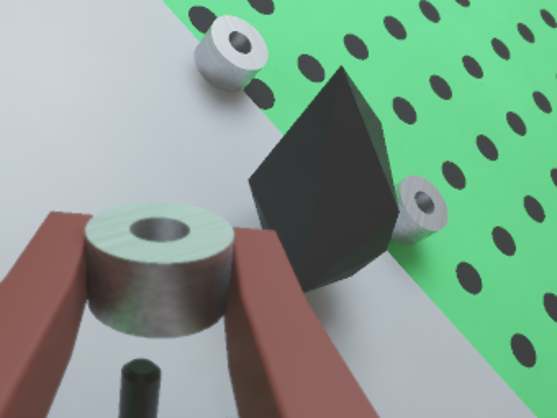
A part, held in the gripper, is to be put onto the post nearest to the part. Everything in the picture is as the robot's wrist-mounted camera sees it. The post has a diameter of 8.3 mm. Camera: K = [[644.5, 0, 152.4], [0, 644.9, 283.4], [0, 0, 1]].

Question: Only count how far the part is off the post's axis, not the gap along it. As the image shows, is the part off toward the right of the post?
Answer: Yes
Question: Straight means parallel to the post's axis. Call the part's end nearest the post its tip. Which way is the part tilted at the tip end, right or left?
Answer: Right
